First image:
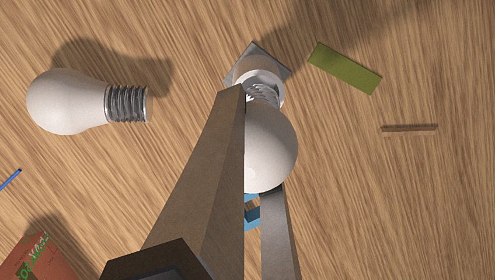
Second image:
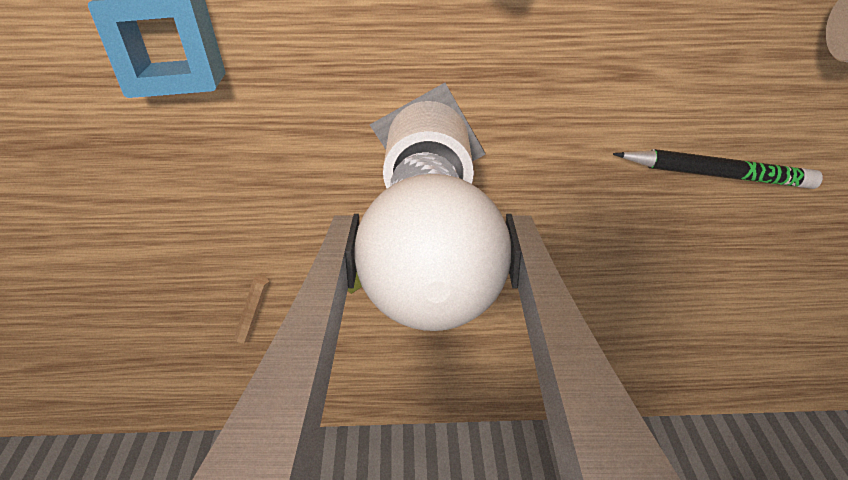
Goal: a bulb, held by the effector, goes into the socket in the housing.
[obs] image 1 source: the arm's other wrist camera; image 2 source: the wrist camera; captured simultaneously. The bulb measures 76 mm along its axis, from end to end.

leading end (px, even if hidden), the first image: [259, 102]
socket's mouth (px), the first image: [258, 95]
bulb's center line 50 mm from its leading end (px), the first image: [253, 143]
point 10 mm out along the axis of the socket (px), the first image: [259, 101]
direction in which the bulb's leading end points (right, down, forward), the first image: [0.09, -0.49, 0.87]
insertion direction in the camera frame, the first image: [-0.03, -0.50, 0.87]
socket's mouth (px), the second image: [428, 174]
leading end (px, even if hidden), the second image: [424, 184]
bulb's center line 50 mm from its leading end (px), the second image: [432, 245]
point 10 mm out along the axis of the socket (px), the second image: [428, 186]
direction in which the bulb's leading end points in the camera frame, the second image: [-0.05, -0.43, 0.90]
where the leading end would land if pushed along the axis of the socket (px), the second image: [424, 173]
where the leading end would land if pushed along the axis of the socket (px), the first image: [259, 97]
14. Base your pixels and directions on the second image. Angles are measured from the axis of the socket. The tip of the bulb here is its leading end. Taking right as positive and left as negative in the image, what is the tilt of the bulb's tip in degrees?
-3°
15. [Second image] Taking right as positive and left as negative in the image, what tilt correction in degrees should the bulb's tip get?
3°
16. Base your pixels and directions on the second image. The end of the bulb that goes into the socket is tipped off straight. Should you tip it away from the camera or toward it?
toward
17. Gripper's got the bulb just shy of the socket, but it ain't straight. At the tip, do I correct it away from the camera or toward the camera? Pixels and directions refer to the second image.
Toward
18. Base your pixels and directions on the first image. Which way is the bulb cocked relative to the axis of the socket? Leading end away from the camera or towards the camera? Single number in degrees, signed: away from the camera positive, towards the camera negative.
+1
